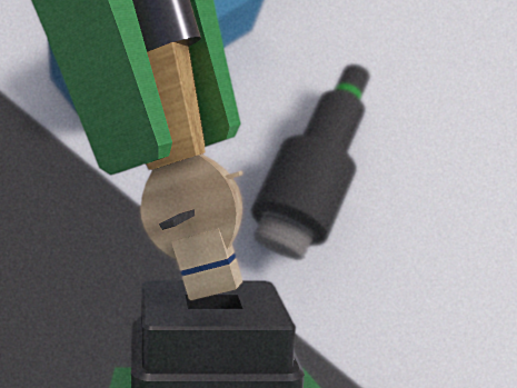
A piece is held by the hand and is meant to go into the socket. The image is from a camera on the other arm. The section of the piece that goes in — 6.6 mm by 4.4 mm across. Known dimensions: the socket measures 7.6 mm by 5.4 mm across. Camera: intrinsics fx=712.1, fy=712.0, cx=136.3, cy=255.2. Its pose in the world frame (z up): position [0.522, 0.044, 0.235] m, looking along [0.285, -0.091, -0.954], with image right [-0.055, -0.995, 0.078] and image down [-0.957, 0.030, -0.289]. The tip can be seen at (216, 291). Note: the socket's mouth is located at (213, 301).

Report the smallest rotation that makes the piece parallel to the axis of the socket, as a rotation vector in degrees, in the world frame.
[9, -14, -13]
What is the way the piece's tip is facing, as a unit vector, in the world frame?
[-0.90, -0.28, -0.34]
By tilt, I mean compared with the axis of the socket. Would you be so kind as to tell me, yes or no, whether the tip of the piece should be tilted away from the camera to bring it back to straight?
Yes
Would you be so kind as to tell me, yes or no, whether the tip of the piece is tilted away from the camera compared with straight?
No
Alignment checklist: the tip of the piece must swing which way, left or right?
left
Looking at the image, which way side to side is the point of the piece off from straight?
Right
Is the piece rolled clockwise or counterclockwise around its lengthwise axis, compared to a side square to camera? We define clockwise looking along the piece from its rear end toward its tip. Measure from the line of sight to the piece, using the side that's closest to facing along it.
clockwise
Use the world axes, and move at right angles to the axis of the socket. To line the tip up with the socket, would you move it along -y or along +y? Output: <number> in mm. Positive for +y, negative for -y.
0
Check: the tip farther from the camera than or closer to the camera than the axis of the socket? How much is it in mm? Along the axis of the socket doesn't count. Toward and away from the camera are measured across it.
closer, 4 mm
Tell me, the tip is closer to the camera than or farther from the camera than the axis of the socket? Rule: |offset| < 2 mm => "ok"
closer
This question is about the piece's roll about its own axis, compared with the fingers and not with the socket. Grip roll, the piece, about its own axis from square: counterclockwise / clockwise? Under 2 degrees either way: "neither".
counterclockwise
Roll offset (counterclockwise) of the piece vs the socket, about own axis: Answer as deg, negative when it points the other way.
-18.3
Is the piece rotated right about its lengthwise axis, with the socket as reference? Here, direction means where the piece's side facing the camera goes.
no
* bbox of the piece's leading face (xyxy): [189, 281, 243, 300]
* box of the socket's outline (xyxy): [185, 294, 242, 308]
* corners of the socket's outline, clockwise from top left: (185, 294), (237, 294), (242, 308), (187, 308)
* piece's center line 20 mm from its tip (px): (172, 147)
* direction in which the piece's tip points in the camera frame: [0.30, 0.95, 0.09]
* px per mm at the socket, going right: 7.1
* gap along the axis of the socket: 3 mm
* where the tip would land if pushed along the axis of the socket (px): (215, 312)
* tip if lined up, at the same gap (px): (214, 281)
